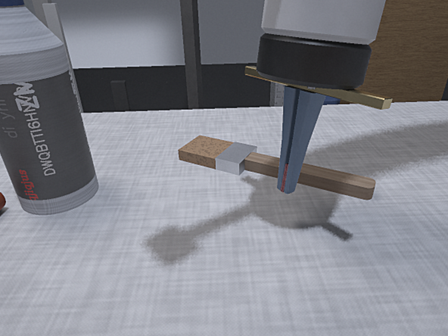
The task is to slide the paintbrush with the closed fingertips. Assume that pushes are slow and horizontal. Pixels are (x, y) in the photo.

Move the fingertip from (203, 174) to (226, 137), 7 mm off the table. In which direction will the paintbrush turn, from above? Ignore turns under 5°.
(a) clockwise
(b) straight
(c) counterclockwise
a
